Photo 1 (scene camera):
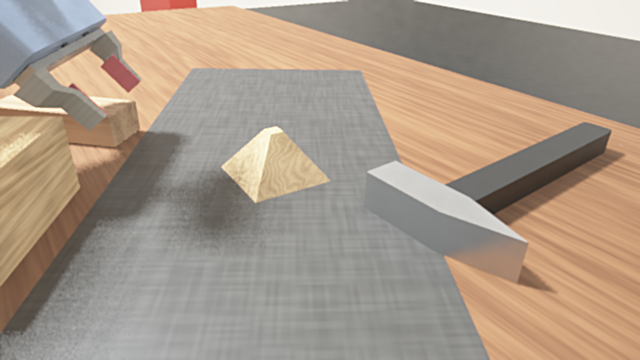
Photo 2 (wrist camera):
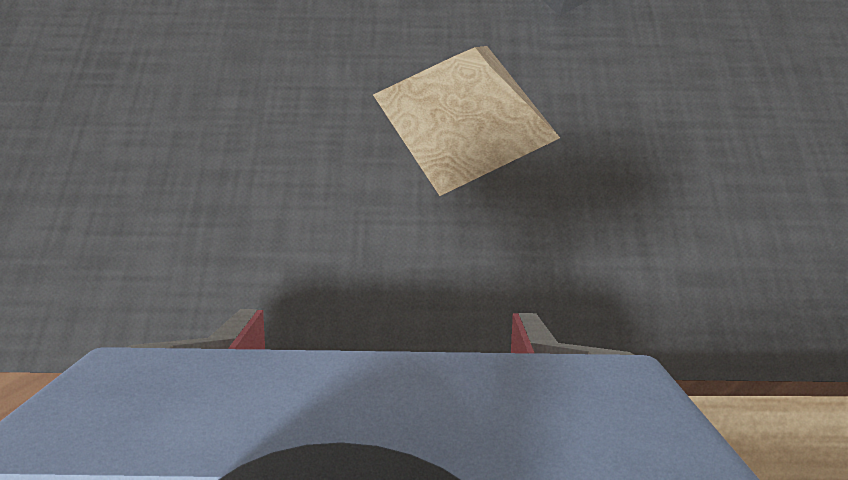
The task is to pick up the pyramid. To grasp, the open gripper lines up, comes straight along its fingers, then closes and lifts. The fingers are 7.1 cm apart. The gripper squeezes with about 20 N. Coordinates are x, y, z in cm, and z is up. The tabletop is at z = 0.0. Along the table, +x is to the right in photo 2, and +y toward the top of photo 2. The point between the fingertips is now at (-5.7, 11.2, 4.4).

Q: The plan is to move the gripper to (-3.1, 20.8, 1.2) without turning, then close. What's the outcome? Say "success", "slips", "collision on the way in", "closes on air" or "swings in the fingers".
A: slips

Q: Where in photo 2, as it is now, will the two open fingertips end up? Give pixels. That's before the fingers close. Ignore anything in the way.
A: (374, 128) and (550, 130)

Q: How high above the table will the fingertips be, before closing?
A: 1.2 cm
